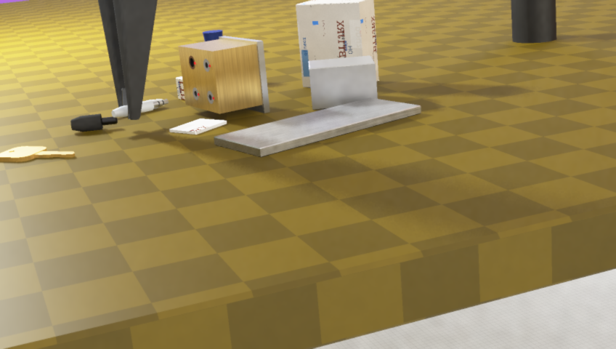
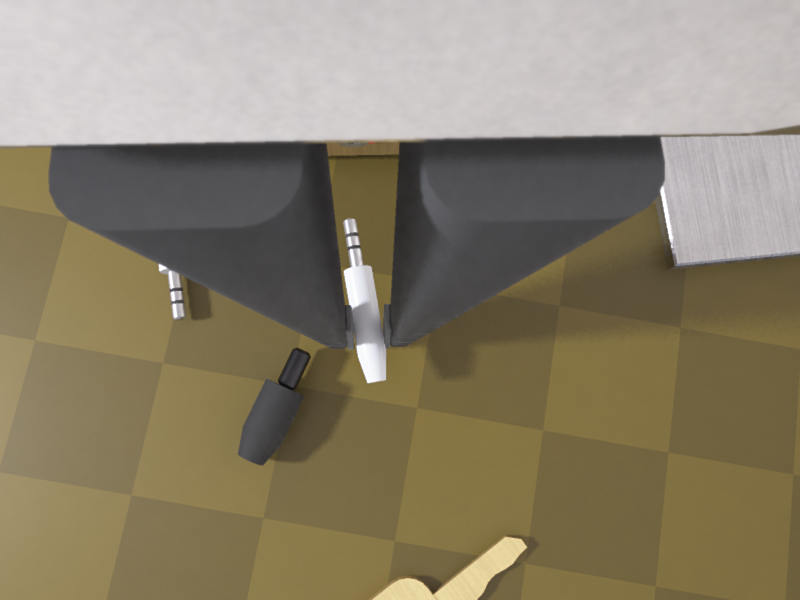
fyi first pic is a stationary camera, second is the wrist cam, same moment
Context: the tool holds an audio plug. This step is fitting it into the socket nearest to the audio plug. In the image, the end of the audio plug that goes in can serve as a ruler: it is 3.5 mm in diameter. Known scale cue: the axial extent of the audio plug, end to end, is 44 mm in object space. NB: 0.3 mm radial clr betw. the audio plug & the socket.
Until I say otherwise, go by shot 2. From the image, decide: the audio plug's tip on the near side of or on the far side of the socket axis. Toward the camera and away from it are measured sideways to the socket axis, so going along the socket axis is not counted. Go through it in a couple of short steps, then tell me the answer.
Shot 2: tip at (349, 219), socket at (353, 140)
Shot 1: tip at (167, 101), socket at (195, 93)
Let g be the gap along the axis, d the offset away from shot 2's camera, and s the offset to the right in shot 2
s ≈ -1.7 mm
In shot 2 it looks 20.7 mm out along the axis: 0.92 g + 0.39 d = 20.7
In shot 1 it looks 1.4 mm across the axis (down is positive): 0.98 d + 0.21 s = 1.4
Solving: g = 21.7 mm, d = 1.8 mm
So: Far side

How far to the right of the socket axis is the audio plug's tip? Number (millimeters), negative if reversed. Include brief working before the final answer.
Tip at (349, 219), socket at (353, 140)
Gap along the axis ≈ 21.7 mm
Pushed straight in, it lands at (347, 143)
Its miss has a component of 6.4 px left
Scale that way ≈ 3.65 px/mm
Offset = 6.4 / 3.65 = 1.8 mm
So: -1.8

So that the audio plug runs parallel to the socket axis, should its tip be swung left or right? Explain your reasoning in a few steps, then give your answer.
Tip at (349, 219)
30 mm back along its center line: (367, 328)
If it were straight, that would be at (351, 329)
The difference has a component of 16.0 px right
At about 3.82 px/mm, that's 16.0 / 3.82 = 4.2 mm
Its rear end leans asin(4.2 / 30) = 8° that way, so its tip points left
So: Right

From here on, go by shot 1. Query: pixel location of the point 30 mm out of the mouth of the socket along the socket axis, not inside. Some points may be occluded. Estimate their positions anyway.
(157, 101)

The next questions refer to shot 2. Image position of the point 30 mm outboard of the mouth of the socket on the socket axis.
(356, 247)

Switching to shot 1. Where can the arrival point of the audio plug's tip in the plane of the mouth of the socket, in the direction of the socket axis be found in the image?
(194, 95)

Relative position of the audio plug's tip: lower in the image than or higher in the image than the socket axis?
Lower

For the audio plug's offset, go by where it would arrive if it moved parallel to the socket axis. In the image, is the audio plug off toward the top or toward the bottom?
Bottom
